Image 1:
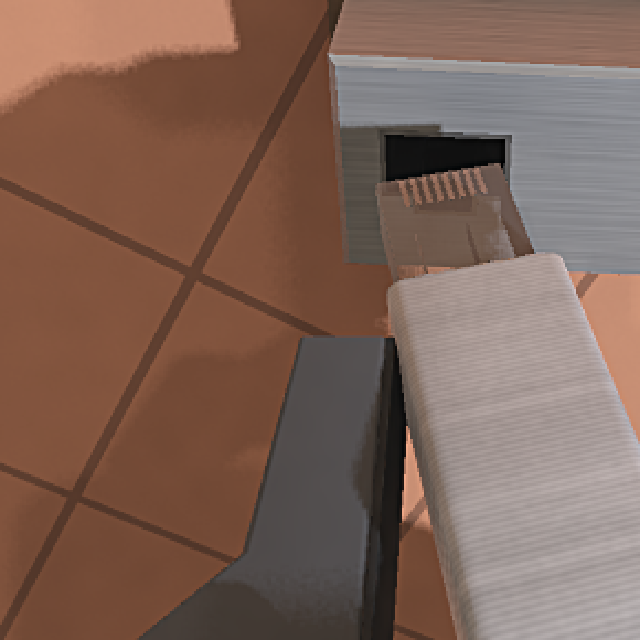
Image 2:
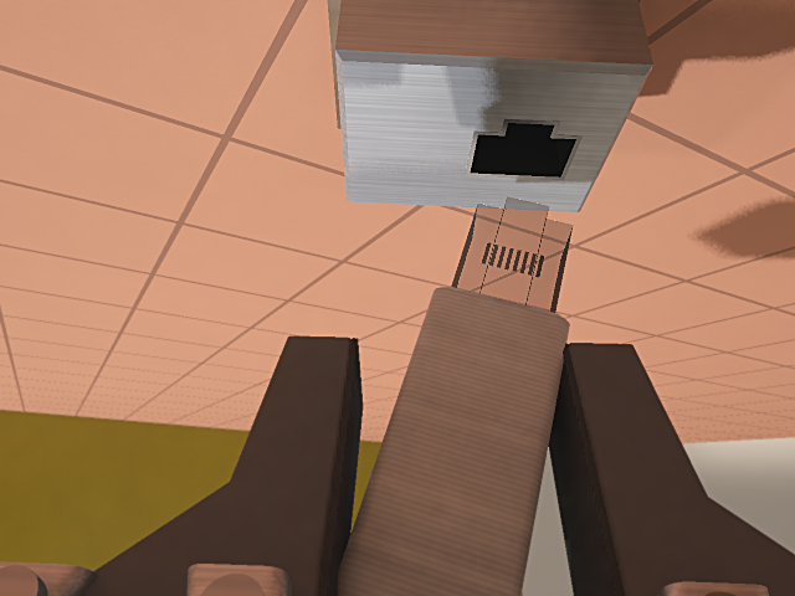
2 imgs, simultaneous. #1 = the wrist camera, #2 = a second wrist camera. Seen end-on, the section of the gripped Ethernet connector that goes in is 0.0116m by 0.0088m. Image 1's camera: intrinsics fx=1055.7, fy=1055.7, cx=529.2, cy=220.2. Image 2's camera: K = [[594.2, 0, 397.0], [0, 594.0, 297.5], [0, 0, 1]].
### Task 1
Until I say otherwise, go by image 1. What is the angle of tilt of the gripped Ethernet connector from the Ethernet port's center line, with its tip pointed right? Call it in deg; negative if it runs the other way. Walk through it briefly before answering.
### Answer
Tip at (439, 198)
30 mm back along its center line: (522, 460)
If it were straight, that would be at (410, 449)
The difference has a component of 114.2 px right
At about 13.71 px/mm, that's 114.2 / 13.71 = 8.3 mm
Its back end leans asin(8.3 / 30) = 16° that way, so its tip points left
So: -16
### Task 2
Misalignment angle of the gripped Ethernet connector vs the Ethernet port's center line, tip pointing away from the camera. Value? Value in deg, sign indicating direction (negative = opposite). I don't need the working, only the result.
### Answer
-3
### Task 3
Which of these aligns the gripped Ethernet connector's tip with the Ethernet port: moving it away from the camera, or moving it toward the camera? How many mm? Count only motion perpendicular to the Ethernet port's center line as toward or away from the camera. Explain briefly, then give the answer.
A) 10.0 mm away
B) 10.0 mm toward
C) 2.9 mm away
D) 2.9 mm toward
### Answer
Image 1: tip at (439, 198), Ethernet port at (445, 165)
Image 2: tip at (520, 230), Ethernet port at (521, 156)
Let g be the gap along the axis, d the offset away from image 1's camera, and s the offset to the right in image 1
s ≈ -0.2 mm
In image 1 it looks 3.1 mm out along the axis: 0.58 g + 0.82 d = 3.1
In image 2 it looks 8.9 mm out along the axis: 0.75 g - 0.62 d - 0.23 s = 8.9
Solving: g = 9.4 mm, d = -2.9 mm
So: C
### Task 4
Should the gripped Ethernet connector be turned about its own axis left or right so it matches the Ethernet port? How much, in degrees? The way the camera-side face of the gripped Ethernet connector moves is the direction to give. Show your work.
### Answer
Across its tip, its midline runs from (378, 208) to (499, 187)
Matched to the Ethernet port, that would run from (377, 206) to (499, 190)
So it's rolled about 3° left
So: 3° right
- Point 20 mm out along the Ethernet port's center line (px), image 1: (430, 297)
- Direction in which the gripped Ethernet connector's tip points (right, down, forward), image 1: [-0.27, -0.66, 0.70]
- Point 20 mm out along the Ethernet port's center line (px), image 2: (532, 292)
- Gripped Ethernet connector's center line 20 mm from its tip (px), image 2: (485, 366)
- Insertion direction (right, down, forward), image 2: [0.03, -0.88, 0.47]
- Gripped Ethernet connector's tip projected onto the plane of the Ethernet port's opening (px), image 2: (516, 171)
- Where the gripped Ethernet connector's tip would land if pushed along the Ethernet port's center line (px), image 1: (445, 142)
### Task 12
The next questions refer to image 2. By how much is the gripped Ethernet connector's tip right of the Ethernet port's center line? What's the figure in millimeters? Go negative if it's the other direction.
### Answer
-0.8
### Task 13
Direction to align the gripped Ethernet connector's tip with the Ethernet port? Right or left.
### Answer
Right
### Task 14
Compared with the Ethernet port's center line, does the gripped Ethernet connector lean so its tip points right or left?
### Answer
Right
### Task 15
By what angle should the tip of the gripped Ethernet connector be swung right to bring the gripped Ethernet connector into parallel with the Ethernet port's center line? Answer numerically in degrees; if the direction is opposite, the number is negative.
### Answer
-14
